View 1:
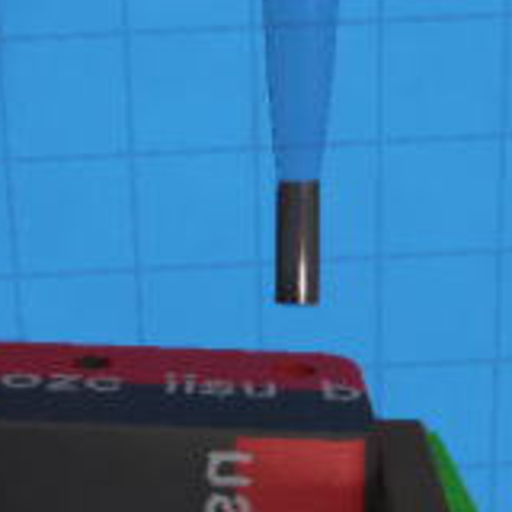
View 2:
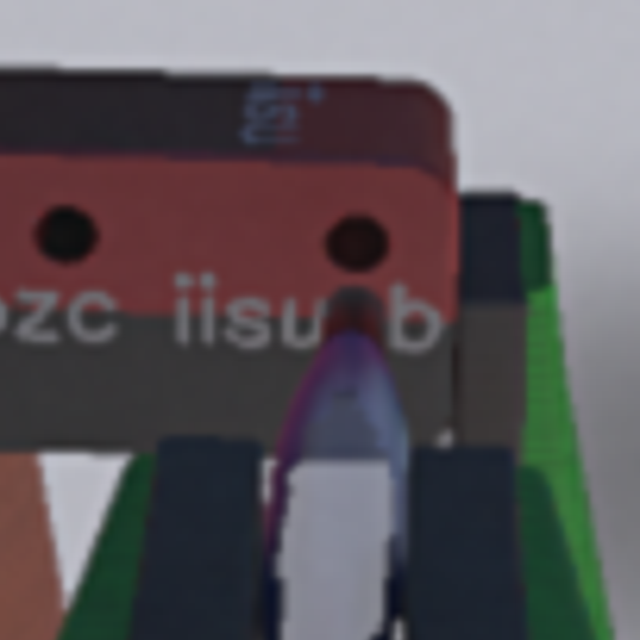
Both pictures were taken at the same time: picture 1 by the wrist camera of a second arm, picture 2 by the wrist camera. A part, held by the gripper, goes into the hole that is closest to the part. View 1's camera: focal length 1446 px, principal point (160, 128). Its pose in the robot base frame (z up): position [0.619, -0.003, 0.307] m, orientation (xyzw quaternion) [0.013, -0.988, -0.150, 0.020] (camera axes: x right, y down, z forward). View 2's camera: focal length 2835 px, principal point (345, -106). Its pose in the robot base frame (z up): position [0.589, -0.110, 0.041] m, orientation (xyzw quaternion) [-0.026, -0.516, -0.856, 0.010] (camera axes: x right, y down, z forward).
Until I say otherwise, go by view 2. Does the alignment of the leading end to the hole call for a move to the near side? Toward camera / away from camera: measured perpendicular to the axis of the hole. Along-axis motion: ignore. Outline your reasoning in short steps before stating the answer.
View 2: leading end at (354, 314), hole at (357, 244)
View 1: leading end at (296, 304), hole at (293, 369)
Let g be the gap along the axis, d the offset away from view 2's camera, and s the offset to the right in view 2
s ≈ 0.0 mm
In view 2 it looks 5.2 mm out along the axis: 0.44 g + 0.9 d = 5.2
In view 1 it looks 6.9 mm out along the axis: 0.95 g - 0.31 d + 0.02 s = 6.9
Solving: g = 7.9 mm, d = 1.9 mm
Answer: Yes
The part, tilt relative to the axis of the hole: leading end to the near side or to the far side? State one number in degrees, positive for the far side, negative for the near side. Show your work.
If it were straight, the part would be seen about 28° from end-on
It's seen about 15° from end-on
Its rear end leans 28 - 15 = 13° to the near side, so its leading end points to the far side
Answer: 13
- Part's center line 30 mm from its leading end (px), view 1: (300, 25)
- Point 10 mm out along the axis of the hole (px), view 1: (296, 280)
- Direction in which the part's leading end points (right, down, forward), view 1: [-0.02, 1.00, -0.07]
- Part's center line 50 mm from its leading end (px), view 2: (335, 546)
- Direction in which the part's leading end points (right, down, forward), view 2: [0.02, -0.11, 0.99]
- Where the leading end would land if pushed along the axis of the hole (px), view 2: (355, 266)
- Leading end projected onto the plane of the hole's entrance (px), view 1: (293, 375)
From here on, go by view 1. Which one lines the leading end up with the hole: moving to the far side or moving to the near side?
Far side
